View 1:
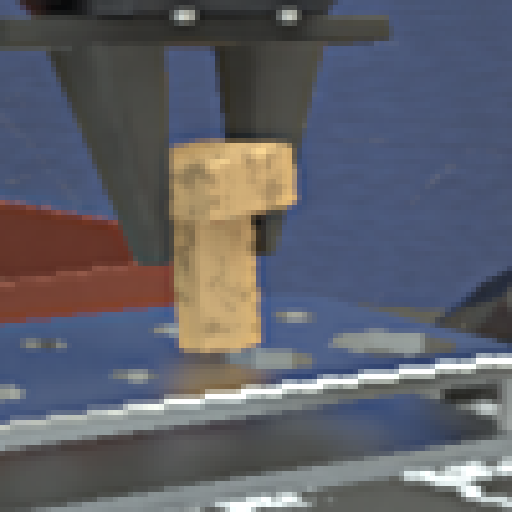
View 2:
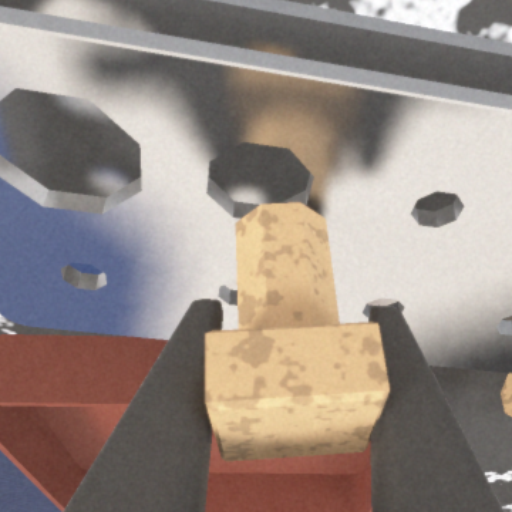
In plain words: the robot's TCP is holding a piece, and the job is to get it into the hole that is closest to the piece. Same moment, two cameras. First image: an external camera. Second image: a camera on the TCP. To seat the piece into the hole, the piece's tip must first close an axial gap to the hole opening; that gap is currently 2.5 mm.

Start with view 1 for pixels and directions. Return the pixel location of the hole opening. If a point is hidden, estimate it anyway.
(268, 358)
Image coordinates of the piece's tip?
(220, 342)
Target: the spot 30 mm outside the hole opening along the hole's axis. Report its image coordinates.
(271, 225)
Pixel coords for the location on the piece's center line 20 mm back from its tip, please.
(213, 254)
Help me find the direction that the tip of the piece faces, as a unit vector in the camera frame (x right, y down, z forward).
[0.08, 1.00, -0.01]
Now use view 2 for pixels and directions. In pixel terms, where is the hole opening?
(259, 185)
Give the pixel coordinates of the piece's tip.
(280, 232)
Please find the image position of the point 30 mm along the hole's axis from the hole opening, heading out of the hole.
(252, 311)
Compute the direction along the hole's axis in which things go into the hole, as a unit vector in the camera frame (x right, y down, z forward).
[0.00, -0.81, 0.58]
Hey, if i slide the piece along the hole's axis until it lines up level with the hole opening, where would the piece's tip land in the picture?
(281, 223)
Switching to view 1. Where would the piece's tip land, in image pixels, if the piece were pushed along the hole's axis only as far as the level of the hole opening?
(220, 353)
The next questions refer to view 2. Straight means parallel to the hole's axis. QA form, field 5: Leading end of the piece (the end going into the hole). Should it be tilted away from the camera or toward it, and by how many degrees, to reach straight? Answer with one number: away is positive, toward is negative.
4°
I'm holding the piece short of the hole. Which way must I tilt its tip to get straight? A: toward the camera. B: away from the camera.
B
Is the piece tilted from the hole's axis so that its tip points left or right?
Left
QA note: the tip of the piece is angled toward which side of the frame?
Left
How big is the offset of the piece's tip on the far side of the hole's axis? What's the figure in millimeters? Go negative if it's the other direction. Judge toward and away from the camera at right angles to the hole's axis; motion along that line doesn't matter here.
10.8
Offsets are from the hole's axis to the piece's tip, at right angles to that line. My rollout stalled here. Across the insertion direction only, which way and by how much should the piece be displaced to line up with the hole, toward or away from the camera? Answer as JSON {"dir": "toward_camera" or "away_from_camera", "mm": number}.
{"dir": "toward_camera", "mm": 10.8}
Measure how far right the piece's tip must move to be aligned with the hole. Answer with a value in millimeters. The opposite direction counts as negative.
-4.7
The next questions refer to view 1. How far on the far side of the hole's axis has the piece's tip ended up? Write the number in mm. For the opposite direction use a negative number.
4.3
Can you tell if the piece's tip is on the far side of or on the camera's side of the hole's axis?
Far side
